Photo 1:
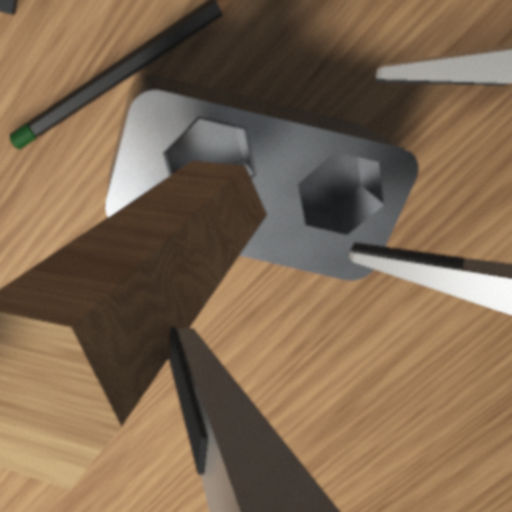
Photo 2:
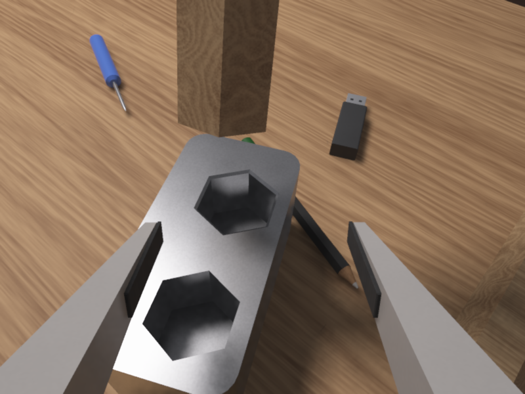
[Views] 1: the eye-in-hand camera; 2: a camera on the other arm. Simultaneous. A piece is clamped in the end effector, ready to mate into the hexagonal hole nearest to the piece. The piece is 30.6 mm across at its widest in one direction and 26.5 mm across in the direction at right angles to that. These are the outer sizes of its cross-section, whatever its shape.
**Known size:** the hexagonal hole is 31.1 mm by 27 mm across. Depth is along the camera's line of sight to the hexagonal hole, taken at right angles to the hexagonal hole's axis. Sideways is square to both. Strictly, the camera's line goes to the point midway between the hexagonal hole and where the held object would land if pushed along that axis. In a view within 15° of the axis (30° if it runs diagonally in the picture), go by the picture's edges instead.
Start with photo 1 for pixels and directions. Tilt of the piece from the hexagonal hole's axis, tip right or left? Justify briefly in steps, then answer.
Tip at (214, 208)
50 mm back along its center line: (161, 261)
If it were straight, that would be at (241, 276)
The difference has a component of 67.3 px left
At about 4.5 px/mm, that's 67.3 / 4.5 = 15.0 mm
Its tail end leans asin(15.0 / 50) = 17° that way, so its tip points right
Answer: Right

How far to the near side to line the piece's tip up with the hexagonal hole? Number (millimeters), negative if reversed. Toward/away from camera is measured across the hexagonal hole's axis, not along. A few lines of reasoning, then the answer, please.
Photo 1: tip at (214, 208), hexagonal hole at (209, 163)
Photo 2: tip at (224, 118), hexagonal hole at (237, 200)
Let g be the gap along the axis, d the offset away from photo 1's camera, and s the offset to the right in photo 1
s ≈ -4.3 mm
In photo 1 it looks 12.1 mm out along the axis: 0.27 g + 0.96 d + 0.03 s = 12.1
In photo 2 it looks 25.8 mm out along the axis: 0.61 g - 0.29 d - 0.73 s = 25.8
Solving: g = 38.1 mm, d = 2.0 mm
Answer: 2.0

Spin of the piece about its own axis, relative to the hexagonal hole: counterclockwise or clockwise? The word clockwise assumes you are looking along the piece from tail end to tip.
Counterclockwise

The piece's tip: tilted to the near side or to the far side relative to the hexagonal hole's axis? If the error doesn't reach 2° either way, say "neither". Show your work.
Tip at (214, 208)
50 mm back along its center line: (161, 261)
If it were straight, that would be at (241, 276)
The difference has a component of 40.1 px to the near side
At about 4.08 px/mm, that's 40.1 / 4.08 = 9.8 mm
Its tail end leans asin(9.8 / 50) = 11° that way, so its tip points to the far side
Answer: Far side
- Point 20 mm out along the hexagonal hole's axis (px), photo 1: (217, 179)
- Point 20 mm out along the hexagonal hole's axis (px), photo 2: (236, 164)
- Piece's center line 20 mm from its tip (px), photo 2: (227, 53)
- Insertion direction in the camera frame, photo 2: [-0.04, 0.62, 0.78]
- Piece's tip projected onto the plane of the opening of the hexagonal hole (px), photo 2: (227, 194)
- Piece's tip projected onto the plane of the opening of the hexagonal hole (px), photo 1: (200, 174)
